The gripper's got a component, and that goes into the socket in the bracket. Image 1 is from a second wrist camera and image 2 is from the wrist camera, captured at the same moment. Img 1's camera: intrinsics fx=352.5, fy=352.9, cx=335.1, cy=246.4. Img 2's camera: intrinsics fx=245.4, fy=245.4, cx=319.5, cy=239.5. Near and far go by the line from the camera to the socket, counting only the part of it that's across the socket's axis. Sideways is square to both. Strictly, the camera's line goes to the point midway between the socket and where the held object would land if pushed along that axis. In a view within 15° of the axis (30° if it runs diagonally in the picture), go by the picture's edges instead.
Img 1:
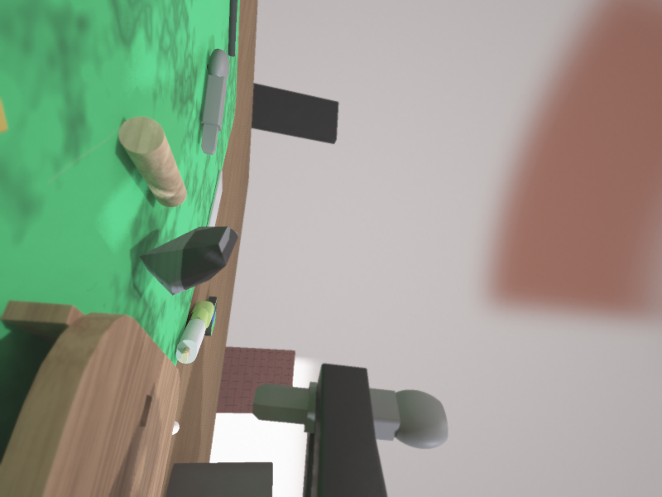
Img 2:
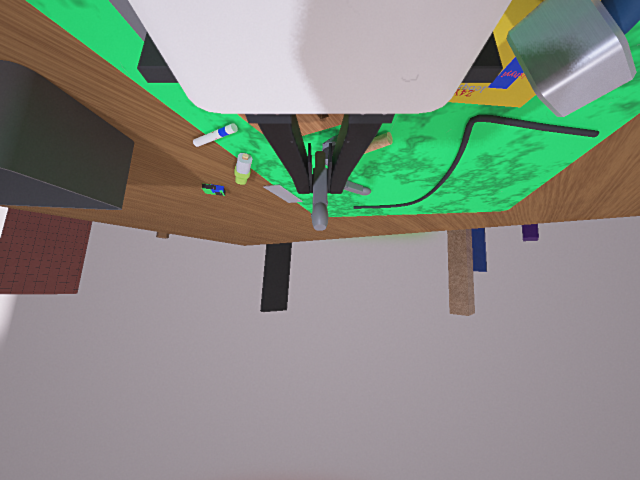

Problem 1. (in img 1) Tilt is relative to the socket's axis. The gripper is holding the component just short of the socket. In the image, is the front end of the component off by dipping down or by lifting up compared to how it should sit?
up
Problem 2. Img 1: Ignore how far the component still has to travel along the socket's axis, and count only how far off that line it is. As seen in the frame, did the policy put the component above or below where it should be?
Above
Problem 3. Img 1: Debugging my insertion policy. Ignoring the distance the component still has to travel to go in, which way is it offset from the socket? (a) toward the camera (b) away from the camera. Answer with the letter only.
b
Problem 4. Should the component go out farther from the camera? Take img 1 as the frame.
No
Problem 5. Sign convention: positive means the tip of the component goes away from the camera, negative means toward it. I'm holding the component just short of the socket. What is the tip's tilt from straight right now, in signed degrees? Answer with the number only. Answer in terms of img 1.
7
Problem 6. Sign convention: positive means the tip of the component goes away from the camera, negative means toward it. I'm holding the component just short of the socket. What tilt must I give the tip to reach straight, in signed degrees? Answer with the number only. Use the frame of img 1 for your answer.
-7
